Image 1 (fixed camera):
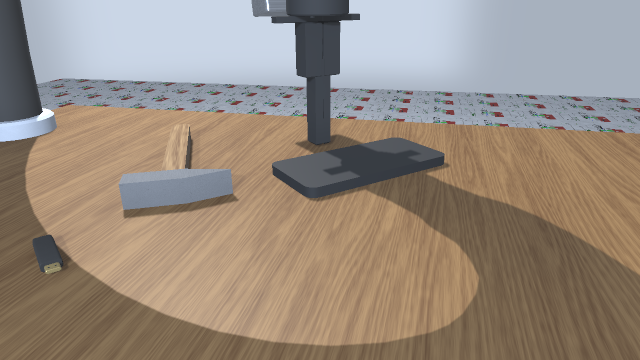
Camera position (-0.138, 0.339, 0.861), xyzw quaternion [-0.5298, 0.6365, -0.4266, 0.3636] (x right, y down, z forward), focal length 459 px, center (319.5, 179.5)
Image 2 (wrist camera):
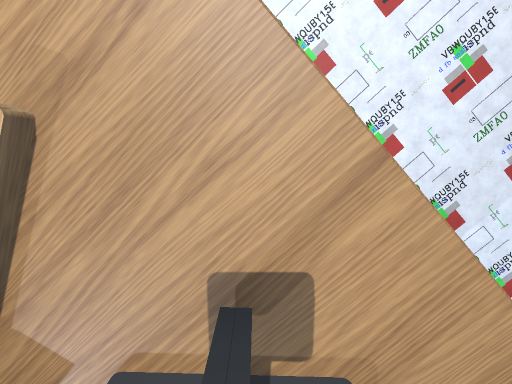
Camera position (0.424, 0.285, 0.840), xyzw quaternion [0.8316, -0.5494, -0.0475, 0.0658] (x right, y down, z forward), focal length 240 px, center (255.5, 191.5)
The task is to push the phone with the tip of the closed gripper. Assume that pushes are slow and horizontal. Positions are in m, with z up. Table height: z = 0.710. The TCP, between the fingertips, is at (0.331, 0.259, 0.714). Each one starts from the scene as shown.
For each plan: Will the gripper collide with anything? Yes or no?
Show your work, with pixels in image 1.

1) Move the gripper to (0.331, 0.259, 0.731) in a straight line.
Path of the gripper's tip: (319, 142) to (318, 127)
Height above the table: 0.004 m to 0.021 m
Nothing is in the way.
Answer: No

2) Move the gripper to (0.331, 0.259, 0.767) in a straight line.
Path of the gripper's tip: (319, 142) to (318, 94)
Height above the table: 0.004 m to 0.057 m
Nothing is in the way.
Answer: No
